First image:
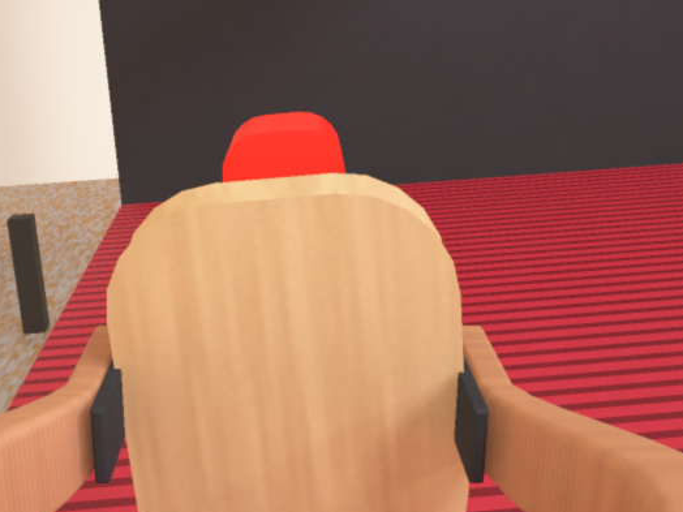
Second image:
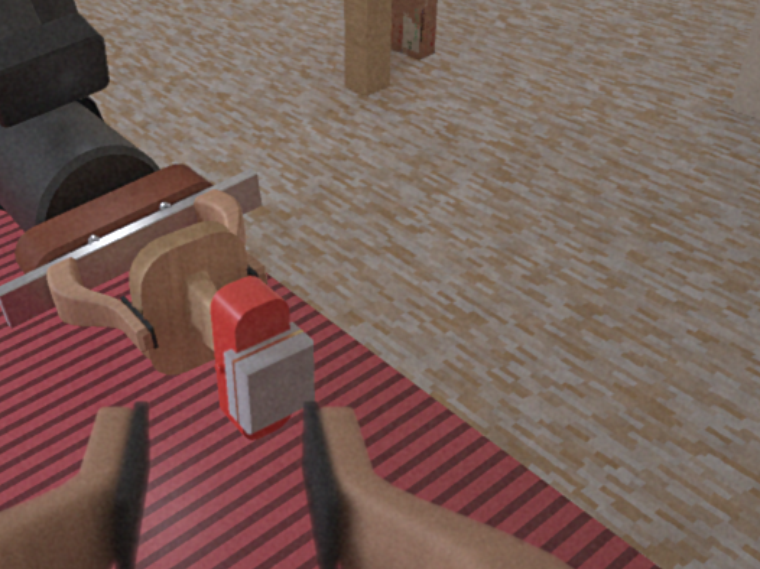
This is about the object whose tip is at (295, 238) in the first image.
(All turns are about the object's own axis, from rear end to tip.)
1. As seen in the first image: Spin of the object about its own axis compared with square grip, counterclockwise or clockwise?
Counterclockwise
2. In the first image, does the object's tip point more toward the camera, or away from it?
Away
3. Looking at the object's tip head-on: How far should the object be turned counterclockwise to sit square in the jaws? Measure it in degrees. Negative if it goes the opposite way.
5
